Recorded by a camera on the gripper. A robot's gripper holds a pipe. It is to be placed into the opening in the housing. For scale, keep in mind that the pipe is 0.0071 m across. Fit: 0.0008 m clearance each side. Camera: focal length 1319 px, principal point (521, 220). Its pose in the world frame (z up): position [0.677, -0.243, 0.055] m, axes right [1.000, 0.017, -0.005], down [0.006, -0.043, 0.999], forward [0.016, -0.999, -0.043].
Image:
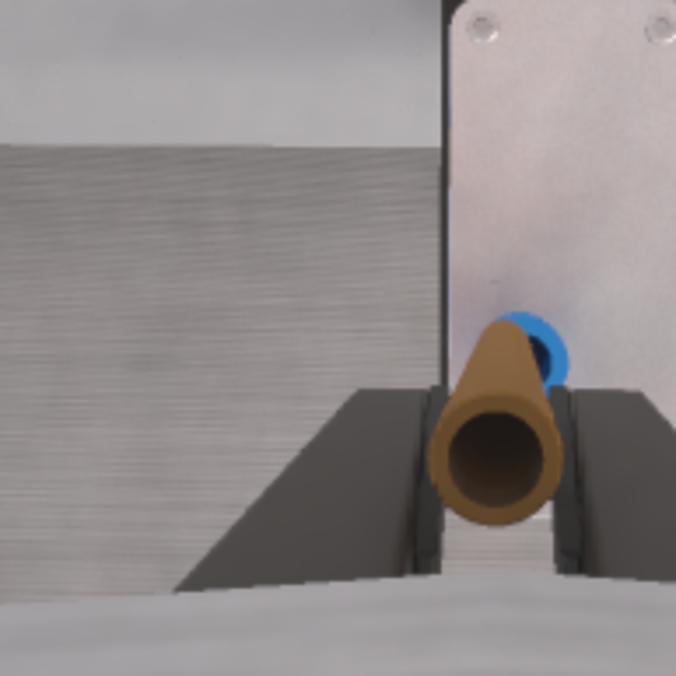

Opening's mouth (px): (522, 363)
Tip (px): (503, 344)
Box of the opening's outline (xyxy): [493, 333, 552, 392]
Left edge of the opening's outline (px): (492, 363)
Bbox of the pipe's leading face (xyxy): [478, 319, 528, 369]
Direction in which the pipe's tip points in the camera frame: [-0.01, 0.04, 1.00]
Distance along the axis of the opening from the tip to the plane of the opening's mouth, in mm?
Can't tell exactly from nearly end-on: roughly 1 to 22 mm. A side view would help.
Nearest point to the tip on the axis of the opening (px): (523, 366)
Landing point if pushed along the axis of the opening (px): (503, 342)
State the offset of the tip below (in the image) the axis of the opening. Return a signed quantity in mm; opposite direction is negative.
-3.1
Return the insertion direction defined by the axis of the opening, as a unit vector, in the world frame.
[0.00, -1.00, 0.00]
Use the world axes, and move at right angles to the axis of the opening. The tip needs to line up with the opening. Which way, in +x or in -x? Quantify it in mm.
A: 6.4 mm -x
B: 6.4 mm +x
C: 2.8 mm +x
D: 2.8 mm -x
C
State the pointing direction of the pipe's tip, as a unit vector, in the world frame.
[0.01, -1.00, 0.00]
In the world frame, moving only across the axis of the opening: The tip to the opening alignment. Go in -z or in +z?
+z
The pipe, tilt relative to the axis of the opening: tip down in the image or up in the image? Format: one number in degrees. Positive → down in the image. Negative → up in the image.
0.0
